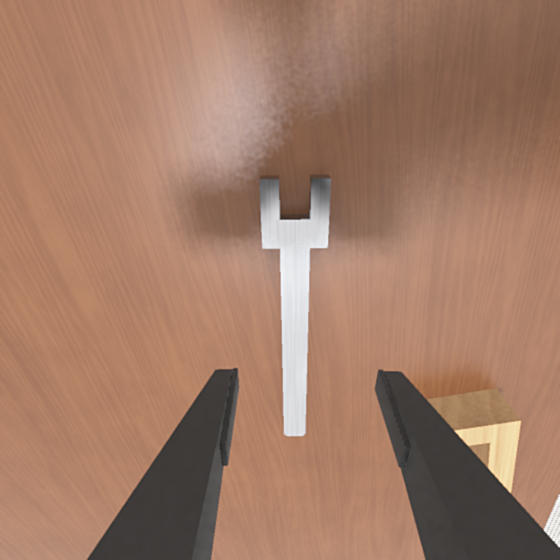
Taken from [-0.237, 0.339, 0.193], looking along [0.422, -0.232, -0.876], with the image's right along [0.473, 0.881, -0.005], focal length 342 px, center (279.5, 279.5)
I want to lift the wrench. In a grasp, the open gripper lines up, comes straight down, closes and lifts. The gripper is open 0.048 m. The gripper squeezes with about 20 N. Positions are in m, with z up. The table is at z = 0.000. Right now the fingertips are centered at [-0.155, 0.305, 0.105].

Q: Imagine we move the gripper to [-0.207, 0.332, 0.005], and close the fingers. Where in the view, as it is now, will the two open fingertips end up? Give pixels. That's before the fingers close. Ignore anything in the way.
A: [251, 156] and [342, 157]

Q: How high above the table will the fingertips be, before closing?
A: 0.005 m

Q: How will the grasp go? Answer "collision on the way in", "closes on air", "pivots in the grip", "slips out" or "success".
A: closes on air
